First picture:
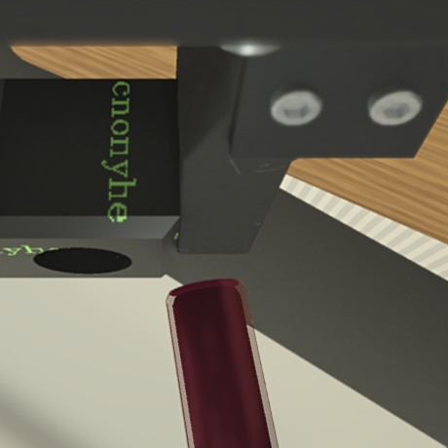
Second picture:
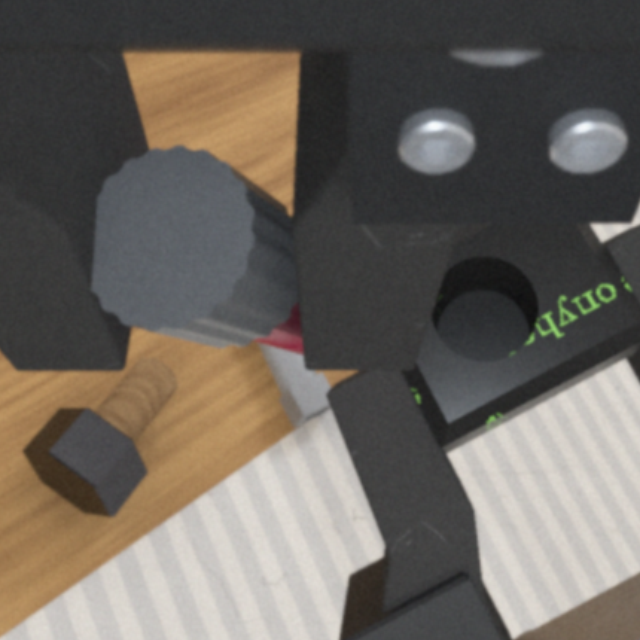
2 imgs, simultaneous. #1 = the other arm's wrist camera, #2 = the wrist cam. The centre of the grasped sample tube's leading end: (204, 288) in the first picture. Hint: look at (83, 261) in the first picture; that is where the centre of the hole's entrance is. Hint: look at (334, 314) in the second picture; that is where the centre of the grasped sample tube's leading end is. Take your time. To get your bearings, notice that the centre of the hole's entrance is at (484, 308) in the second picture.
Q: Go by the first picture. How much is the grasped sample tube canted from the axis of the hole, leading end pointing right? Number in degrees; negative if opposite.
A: -8

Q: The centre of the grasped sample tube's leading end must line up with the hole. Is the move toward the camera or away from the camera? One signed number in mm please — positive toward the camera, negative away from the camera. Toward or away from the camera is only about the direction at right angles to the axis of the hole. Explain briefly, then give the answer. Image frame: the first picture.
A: Leading end at (204, 288), hole at (83, 261)
Gap along the axis ≈ 1.8 mm
Pushed straight in, it lands at (203, 275)
Its miss has a component of 13.6 px away from the camera
Scale that way ≈ 1.88 px/mm
Offset = 13.6 / 1.88 = 7.2 mm
So: 7.2

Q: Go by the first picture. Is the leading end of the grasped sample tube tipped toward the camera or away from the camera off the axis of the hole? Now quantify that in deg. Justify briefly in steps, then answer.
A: If it were straight, the grasped sample tube would be seen about 77° from end-on
It's seen about 79° from end-on
Its back end leans 79 - 77 = 2° away from the camera, so its leading end points toward the camera
So: toward, 2°
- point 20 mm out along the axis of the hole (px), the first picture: (73, 430)
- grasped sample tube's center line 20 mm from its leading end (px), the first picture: (232, 444)
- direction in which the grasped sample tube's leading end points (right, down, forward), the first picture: [-0.15, -0.90, 0.41]
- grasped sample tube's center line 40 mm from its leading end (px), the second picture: (189, 247)
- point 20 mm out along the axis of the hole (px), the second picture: (486, 269)
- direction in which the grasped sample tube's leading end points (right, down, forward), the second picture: [0.26, 0.23, 0.94]
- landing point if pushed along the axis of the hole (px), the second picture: (336, 317)
